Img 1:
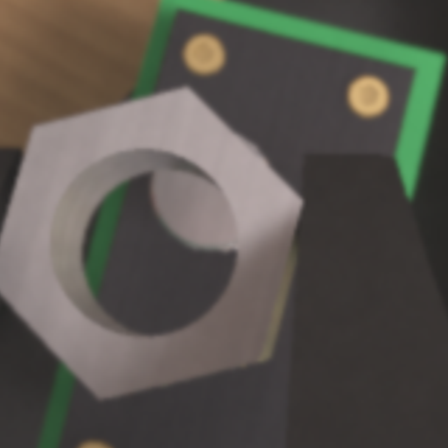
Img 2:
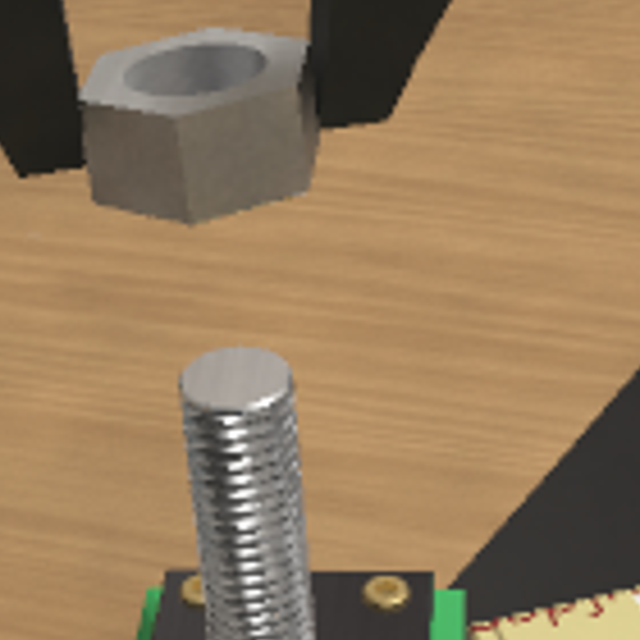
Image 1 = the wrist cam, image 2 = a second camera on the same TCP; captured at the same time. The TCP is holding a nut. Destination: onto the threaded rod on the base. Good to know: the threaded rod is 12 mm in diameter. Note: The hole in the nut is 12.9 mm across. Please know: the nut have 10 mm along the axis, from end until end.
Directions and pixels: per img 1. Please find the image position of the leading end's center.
(165, 253)
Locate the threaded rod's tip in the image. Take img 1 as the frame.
(210, 189)
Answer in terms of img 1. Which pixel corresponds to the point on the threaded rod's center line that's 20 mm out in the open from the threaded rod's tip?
(187, 178)
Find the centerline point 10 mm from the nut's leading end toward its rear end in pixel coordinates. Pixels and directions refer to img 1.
(143, 242)
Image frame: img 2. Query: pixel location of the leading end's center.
(208, 174)
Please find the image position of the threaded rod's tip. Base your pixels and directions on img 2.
(235, 376)
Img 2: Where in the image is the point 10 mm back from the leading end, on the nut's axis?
(195, 71)
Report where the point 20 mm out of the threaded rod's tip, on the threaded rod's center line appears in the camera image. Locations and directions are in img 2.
(217, 201)
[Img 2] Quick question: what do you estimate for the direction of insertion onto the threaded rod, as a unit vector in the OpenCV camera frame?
[0.09, 0.81, 0.57]
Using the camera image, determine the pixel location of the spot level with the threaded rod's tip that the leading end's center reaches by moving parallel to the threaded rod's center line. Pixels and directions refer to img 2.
(233, 411)
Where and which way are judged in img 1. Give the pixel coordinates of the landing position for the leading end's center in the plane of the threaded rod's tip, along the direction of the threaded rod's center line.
(200, 251)
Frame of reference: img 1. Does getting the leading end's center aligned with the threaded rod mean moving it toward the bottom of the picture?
No
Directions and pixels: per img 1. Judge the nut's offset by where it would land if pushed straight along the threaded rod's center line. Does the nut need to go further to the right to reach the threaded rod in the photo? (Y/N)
Y
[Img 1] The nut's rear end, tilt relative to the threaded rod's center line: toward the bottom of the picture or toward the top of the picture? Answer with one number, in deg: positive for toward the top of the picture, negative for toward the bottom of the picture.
5
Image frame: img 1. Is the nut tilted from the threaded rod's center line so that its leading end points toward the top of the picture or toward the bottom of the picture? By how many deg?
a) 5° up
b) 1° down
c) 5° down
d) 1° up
c
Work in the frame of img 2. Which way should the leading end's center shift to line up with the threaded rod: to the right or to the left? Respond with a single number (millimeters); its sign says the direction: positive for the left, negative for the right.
-0.5
